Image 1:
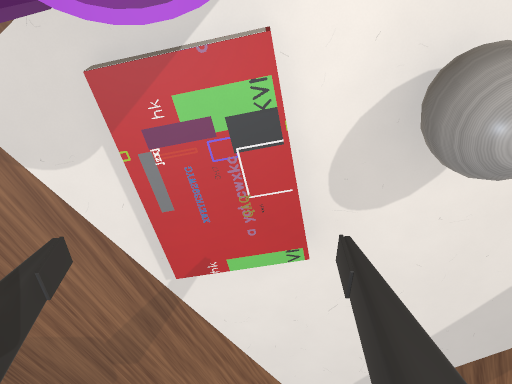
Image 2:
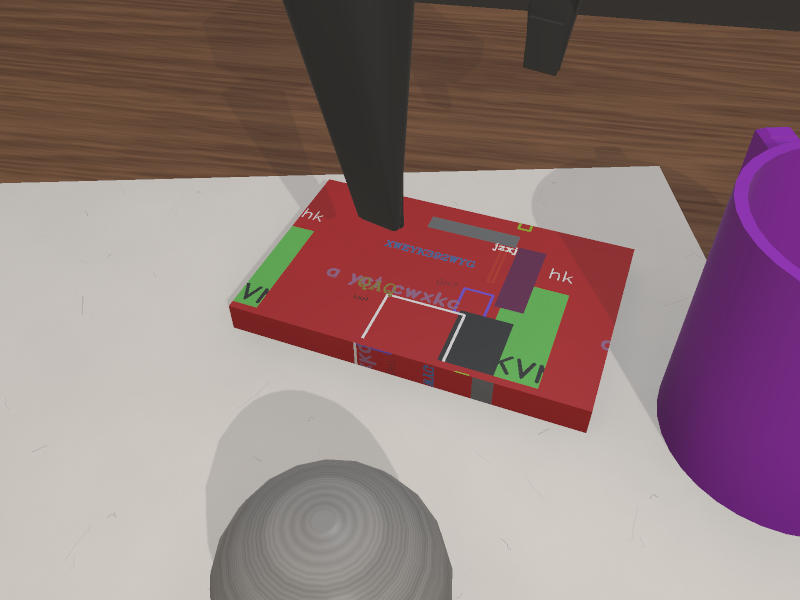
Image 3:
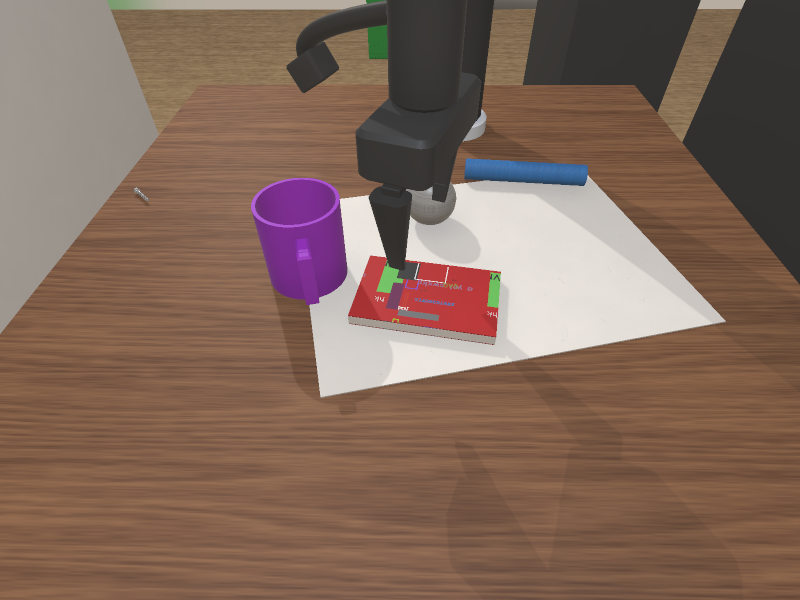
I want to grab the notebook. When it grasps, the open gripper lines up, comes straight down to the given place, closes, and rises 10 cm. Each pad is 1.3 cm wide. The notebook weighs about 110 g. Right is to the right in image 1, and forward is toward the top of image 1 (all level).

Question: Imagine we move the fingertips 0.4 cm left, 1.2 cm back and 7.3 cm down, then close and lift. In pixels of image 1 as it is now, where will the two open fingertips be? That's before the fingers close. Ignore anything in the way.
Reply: [122, 176] and [302, 175]

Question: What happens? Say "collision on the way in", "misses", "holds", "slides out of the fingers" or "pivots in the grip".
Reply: holds

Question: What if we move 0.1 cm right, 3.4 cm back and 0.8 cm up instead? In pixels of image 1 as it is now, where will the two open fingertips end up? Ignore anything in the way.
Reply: [85, 327] and [332, 326]

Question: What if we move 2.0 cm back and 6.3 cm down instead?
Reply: [127, 198] and [311, 197]
